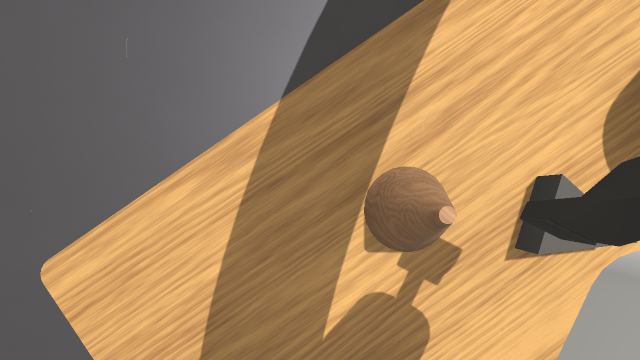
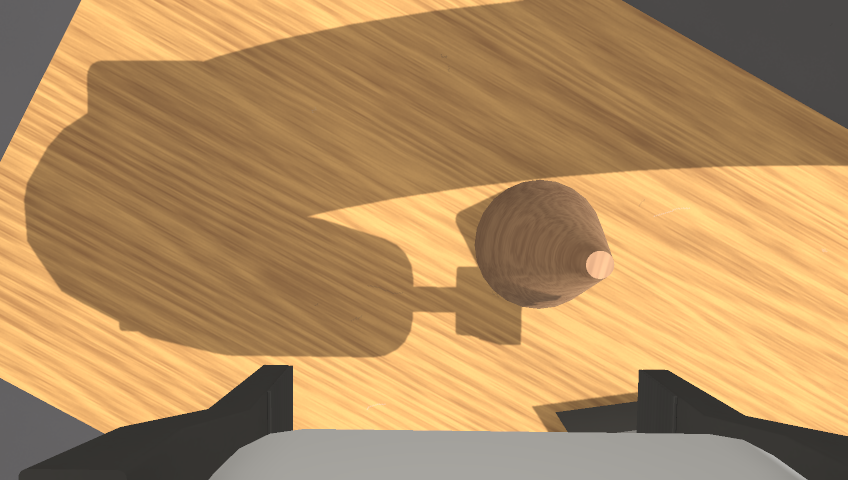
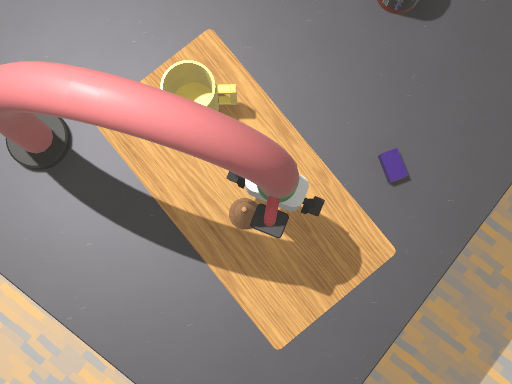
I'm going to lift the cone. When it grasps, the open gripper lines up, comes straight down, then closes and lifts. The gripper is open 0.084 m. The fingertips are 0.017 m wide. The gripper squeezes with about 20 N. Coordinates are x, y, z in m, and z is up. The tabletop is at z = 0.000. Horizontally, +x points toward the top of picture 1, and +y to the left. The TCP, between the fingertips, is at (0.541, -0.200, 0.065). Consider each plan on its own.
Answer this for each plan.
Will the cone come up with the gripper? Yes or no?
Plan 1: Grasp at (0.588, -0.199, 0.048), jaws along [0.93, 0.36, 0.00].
No
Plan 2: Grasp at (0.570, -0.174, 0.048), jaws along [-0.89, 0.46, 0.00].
Yes
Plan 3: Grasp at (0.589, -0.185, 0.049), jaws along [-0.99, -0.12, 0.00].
Yes
